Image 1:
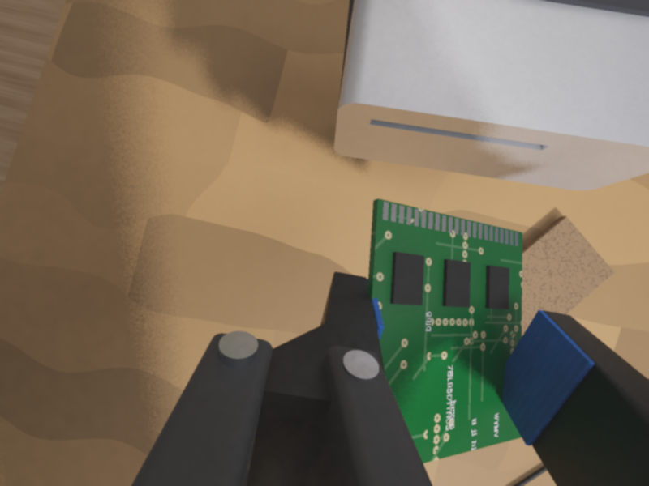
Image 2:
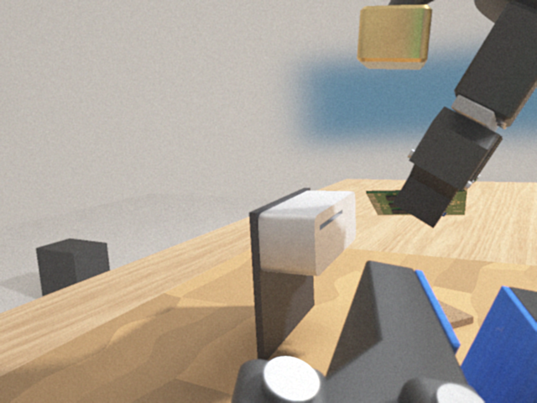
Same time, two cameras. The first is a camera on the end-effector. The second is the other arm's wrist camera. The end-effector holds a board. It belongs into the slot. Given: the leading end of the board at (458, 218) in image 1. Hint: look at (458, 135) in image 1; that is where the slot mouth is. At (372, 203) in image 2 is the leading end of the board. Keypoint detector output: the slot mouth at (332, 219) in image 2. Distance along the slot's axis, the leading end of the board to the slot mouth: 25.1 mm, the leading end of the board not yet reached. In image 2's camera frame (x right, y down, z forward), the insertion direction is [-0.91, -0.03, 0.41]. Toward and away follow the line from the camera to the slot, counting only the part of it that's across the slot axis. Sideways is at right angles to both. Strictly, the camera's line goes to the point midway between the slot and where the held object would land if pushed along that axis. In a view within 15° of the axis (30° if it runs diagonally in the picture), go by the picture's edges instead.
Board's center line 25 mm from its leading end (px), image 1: (454, 329)
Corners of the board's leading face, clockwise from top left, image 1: (374, 200), (379, 198), (521, 231), (515, 232)
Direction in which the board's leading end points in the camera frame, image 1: [0.08, -0.99, 0.12]
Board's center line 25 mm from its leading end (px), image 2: (416, 203)
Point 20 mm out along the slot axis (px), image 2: (364, 220)
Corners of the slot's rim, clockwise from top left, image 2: (319, 225), (342, 209), (342, 213), (319, 230)
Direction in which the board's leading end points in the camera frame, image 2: [-0.93, 0.01, 0.36]
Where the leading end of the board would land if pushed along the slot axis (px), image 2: (330, 202)
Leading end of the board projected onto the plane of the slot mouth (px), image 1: (469, 114)
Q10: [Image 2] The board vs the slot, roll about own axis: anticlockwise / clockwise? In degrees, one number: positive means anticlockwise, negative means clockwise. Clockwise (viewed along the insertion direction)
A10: -26.6
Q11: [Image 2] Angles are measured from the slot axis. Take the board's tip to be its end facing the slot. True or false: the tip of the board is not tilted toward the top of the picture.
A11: True
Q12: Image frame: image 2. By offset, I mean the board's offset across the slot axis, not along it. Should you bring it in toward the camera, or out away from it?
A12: Out away from it
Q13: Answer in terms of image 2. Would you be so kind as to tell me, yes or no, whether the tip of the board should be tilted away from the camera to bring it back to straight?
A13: Yes
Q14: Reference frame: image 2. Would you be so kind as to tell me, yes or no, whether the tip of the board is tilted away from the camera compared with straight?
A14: No
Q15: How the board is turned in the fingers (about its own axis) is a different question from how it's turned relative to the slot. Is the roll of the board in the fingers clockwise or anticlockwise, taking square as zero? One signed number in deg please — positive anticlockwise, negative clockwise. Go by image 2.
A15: -21.6
